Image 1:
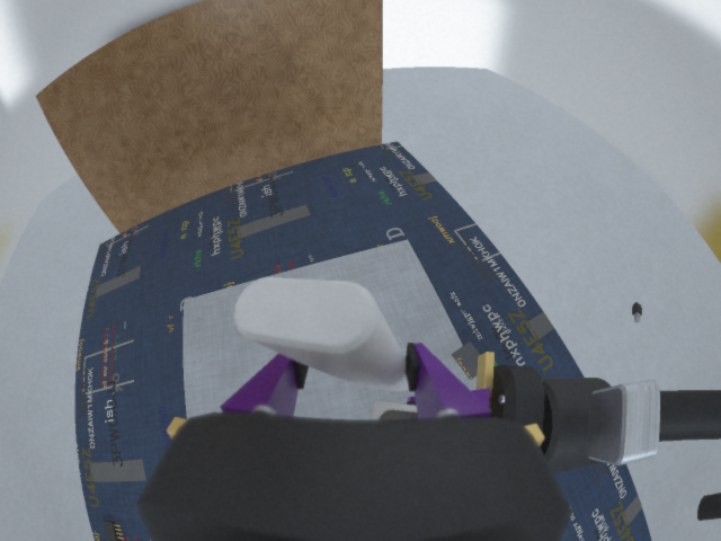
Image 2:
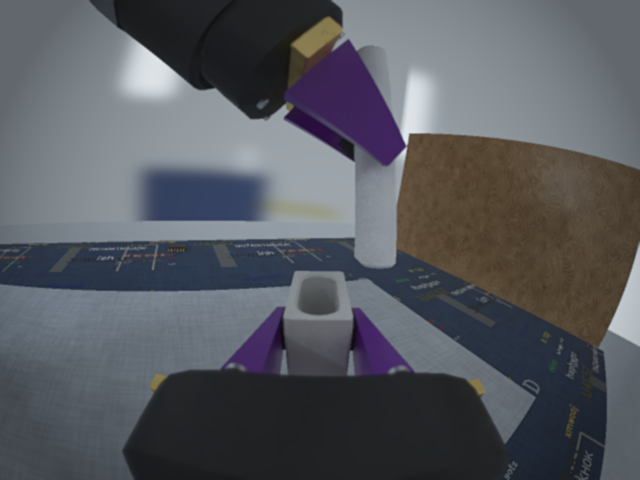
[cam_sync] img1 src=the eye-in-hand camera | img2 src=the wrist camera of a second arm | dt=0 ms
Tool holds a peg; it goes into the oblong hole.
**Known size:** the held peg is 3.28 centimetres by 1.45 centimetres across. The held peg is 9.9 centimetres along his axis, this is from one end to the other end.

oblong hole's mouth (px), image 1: x=409, y=425
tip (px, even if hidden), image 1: x=382, y=376
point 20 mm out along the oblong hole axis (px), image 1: x=414, y=427
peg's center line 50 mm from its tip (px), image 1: x=357, y=358
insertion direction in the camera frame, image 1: [0.06, 0.47, 0.88]
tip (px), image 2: x=373, y=262
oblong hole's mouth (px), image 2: x=318, y=291
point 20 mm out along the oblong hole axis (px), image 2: x=319, y=240
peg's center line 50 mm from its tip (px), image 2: x=373, y=151
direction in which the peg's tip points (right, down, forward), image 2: [0.00, 1.00, 0.07]
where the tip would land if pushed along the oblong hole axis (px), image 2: x=372, y=273
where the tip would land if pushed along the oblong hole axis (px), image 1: x=382, y=377
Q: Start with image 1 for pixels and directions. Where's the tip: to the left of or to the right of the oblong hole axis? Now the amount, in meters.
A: left, 0.0140 m
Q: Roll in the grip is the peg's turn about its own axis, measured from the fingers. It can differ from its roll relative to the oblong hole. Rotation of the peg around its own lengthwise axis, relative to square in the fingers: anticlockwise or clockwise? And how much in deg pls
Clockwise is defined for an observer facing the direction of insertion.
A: clockwise, 9 degrees
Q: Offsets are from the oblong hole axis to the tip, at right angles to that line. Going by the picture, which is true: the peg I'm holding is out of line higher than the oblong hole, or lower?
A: higher
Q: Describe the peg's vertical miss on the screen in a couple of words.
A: Too far up
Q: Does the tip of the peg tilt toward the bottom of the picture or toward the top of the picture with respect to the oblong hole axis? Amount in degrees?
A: down, 1 degree
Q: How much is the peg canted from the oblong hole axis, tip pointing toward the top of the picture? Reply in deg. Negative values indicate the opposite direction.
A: -1
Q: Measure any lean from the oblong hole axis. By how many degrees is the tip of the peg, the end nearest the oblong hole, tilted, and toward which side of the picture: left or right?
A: 11° to the right
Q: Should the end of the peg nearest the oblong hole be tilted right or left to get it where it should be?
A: left
